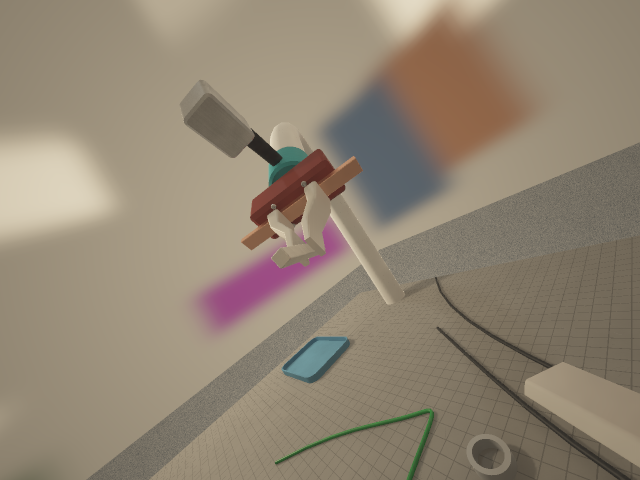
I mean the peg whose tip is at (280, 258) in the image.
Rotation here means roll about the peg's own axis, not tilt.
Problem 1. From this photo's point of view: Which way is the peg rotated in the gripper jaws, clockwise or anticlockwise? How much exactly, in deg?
anticlockwise, 13°
